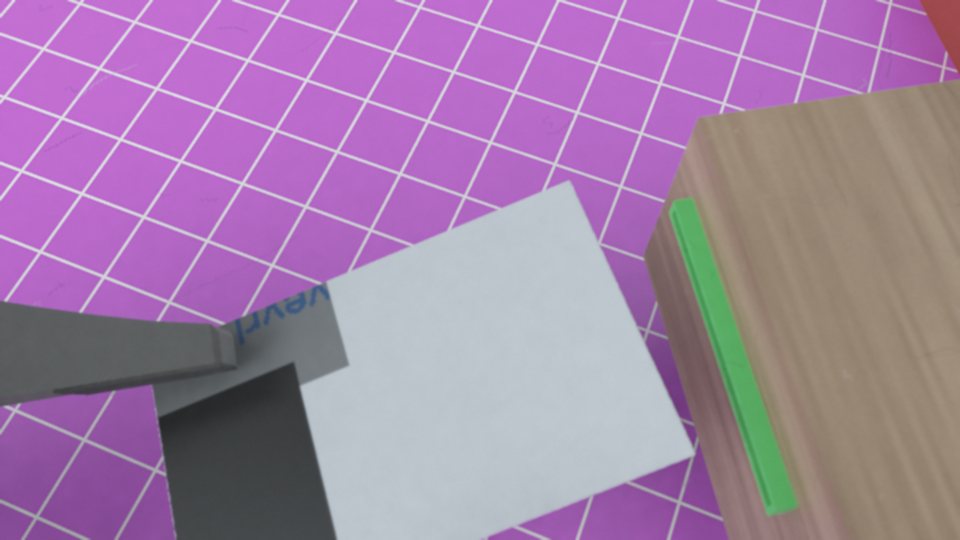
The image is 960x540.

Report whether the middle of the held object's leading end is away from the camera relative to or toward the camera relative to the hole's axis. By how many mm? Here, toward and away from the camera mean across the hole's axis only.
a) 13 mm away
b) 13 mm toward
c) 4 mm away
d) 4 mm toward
d
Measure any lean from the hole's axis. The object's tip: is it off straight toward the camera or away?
Toward, by 10.3°.
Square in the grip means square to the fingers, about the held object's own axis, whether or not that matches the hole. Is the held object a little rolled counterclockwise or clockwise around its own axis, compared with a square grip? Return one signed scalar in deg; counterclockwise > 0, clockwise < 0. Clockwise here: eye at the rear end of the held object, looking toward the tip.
18.5
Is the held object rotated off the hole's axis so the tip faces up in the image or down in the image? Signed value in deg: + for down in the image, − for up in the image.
-12.5
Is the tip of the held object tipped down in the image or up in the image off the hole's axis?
up
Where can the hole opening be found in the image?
[717, 347]
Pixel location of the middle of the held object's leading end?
[627, 306]
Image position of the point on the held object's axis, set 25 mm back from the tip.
[491, 361]
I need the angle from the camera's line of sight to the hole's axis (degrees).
70.3 degrees
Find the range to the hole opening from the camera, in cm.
15.8 cm
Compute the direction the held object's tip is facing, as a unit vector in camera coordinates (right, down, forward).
[0.92, -0.38, -0.06]
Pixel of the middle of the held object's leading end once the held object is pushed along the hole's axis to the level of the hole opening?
[715, 291]
